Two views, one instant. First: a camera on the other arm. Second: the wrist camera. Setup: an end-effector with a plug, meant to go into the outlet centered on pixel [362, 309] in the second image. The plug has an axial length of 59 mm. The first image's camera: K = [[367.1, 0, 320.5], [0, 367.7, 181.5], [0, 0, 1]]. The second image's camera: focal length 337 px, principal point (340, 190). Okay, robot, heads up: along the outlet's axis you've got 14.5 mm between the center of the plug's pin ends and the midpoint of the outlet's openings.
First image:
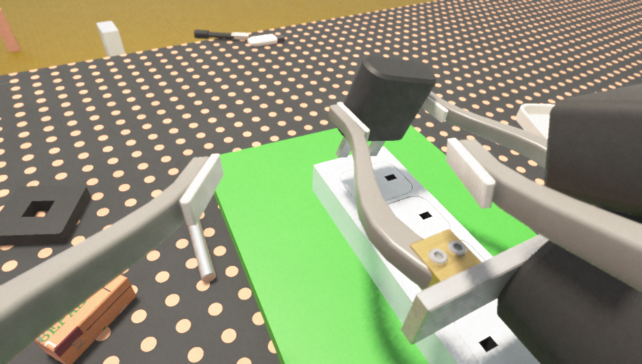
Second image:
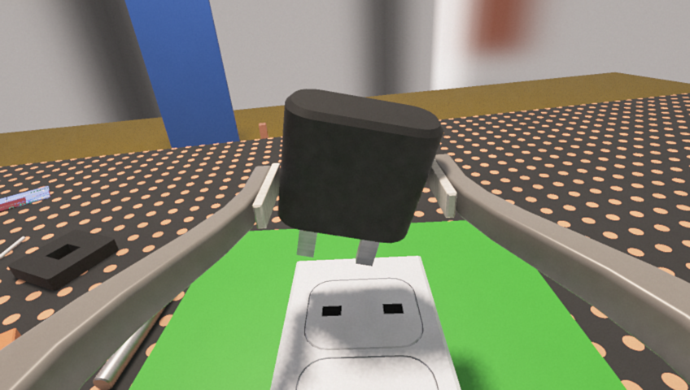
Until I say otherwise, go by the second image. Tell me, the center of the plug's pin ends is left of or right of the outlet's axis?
Left

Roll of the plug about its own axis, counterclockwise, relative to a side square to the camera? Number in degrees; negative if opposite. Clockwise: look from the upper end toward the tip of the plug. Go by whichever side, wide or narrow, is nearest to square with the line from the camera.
5

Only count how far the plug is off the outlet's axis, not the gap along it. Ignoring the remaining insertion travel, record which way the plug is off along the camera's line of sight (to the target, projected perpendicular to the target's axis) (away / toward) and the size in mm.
Away, 12.5 mm

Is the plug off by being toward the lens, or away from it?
Away from the lens, 12.5 mm.

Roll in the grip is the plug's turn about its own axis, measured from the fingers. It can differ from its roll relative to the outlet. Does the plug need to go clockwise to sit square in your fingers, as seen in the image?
No

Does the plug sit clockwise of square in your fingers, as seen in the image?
Yes

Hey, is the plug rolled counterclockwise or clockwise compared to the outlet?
Clockwise

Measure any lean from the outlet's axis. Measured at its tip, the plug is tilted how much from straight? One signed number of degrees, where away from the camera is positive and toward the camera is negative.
+9°

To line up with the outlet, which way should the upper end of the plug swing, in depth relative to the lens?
Away from the lens

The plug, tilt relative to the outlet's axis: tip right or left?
Left
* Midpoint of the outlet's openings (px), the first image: (375, 181)
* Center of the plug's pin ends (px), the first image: (356, 155)
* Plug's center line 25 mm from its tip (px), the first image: (373, 122)
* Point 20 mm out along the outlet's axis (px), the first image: (381, 156)
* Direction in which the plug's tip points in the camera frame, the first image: [-0.33, 0.69, 0.65]
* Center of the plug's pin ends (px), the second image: (334, 257)
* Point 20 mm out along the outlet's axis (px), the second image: (359, 266)
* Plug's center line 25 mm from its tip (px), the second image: (345, 205)
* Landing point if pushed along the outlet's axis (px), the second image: (337, 287)
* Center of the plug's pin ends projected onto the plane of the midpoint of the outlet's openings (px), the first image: (353, 173)

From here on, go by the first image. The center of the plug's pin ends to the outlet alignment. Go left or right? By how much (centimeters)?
1.47 cm right
